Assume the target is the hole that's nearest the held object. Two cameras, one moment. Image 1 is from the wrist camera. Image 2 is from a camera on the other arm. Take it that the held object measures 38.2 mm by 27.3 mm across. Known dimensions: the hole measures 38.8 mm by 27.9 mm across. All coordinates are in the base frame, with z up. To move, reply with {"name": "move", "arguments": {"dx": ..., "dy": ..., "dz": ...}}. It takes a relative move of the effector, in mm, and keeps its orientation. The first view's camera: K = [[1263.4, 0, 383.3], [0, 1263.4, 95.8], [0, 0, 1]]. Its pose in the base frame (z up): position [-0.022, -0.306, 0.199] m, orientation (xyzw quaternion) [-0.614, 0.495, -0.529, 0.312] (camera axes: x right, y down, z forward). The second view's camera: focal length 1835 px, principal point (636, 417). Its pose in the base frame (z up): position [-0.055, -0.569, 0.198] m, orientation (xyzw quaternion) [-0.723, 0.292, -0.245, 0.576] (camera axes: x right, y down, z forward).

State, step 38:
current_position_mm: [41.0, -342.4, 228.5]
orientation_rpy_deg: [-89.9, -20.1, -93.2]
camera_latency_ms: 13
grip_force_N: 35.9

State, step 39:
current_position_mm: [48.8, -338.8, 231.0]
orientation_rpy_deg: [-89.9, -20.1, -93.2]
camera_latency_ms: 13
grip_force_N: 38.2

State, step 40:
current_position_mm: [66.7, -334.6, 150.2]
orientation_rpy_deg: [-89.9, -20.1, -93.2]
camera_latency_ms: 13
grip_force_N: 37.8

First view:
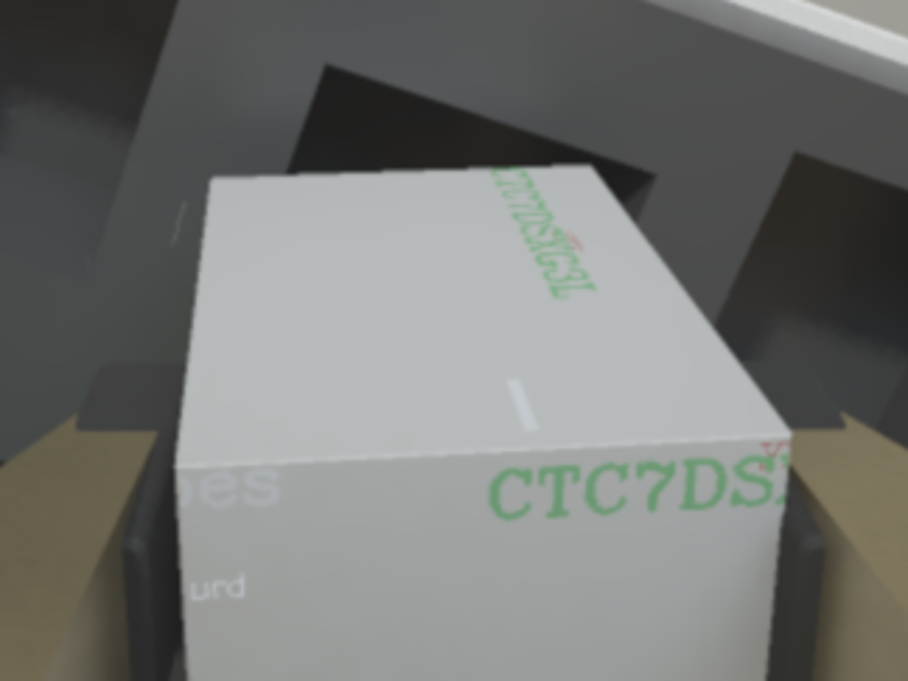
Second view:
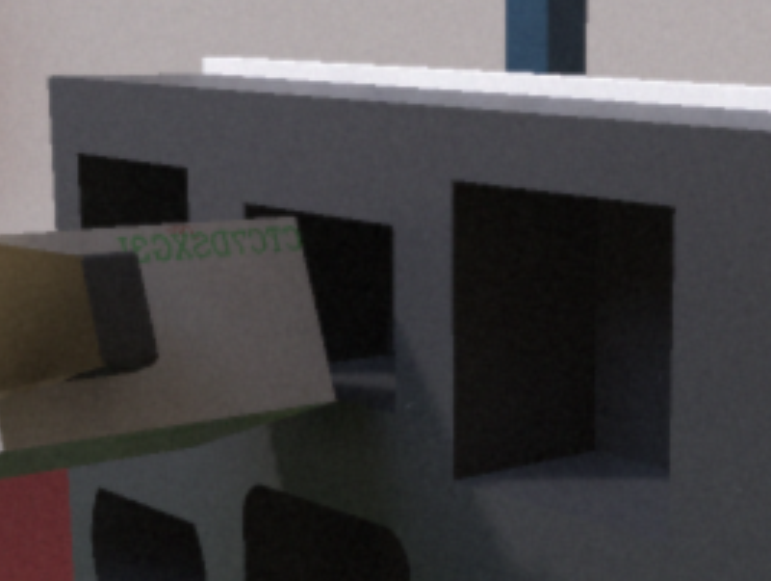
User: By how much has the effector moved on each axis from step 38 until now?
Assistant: [25.7, 7.8, -78.3]
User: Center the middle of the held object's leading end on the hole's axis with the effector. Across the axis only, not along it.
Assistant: {"name": "move", "arguments": {"dx": 0.0, "dy": -4.5, "dz": 4.5}}
